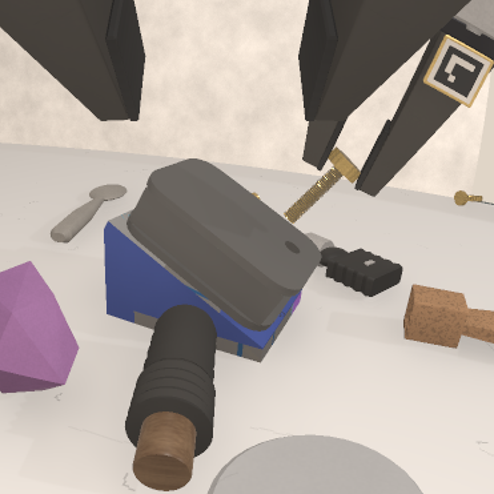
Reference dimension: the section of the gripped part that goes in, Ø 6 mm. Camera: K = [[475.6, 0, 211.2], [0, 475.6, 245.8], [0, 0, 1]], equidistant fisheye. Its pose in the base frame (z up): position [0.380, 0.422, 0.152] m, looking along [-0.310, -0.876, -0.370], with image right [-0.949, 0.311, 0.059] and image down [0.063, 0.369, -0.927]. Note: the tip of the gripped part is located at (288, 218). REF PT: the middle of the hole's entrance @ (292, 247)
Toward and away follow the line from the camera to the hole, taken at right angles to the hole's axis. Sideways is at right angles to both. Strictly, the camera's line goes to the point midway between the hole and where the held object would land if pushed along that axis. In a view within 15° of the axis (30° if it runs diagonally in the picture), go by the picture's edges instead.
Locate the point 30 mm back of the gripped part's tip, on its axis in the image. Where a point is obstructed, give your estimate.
(343, 165)

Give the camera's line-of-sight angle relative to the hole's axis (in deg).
65.5 degrees

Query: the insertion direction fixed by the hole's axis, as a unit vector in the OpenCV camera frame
[-0.48, 0.72, 0.50]

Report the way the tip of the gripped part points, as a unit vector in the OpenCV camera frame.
[-0.66, 0.65, 0.38]

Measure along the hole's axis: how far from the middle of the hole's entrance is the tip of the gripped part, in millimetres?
9 mm

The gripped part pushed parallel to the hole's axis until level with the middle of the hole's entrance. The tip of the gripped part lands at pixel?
(276, 235)

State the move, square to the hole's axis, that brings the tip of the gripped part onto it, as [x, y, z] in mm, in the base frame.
[-5.7, 4.2, -3.8]

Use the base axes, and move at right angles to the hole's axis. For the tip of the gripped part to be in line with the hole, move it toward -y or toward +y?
+y

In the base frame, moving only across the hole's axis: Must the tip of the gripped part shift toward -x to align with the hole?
Yes

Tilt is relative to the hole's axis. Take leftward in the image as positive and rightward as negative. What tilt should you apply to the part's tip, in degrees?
-9.9°

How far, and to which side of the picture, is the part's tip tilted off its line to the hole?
9.9° to the left

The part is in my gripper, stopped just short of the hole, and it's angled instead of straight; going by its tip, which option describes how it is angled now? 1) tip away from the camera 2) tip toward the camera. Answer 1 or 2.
2

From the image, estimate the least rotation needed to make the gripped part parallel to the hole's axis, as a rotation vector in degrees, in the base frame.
[1, 12, -4]
